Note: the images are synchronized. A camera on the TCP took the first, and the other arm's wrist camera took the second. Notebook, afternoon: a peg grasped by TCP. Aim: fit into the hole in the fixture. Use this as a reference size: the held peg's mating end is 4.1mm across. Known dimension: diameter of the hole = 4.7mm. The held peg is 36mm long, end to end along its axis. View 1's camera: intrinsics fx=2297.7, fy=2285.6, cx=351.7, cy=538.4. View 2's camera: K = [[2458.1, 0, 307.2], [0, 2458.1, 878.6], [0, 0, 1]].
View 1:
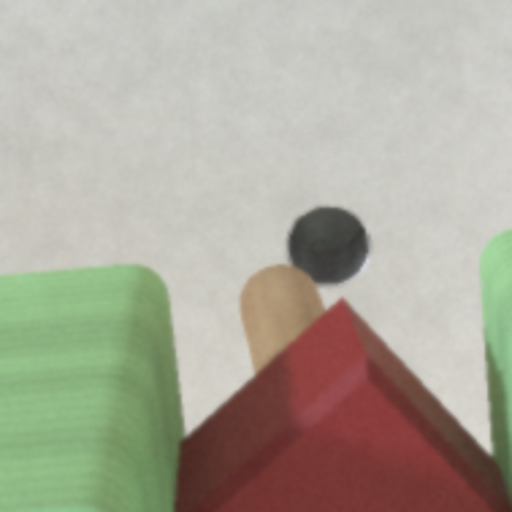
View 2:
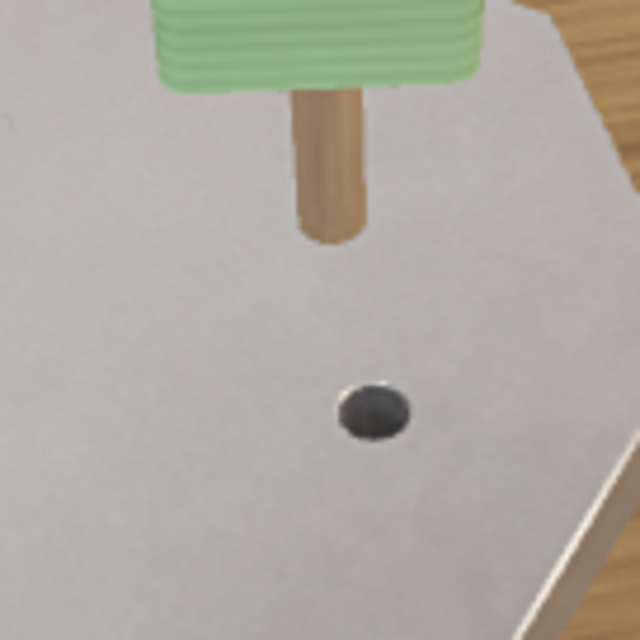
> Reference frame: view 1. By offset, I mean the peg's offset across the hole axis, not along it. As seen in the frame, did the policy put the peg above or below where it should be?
Above
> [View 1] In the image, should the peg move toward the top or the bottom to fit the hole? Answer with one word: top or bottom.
bottom
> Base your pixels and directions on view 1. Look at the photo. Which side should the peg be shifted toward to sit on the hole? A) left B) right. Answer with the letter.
B
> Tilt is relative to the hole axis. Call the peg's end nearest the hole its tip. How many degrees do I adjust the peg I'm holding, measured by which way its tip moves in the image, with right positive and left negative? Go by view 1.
4°
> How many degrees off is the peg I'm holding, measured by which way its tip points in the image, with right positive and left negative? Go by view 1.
-4°
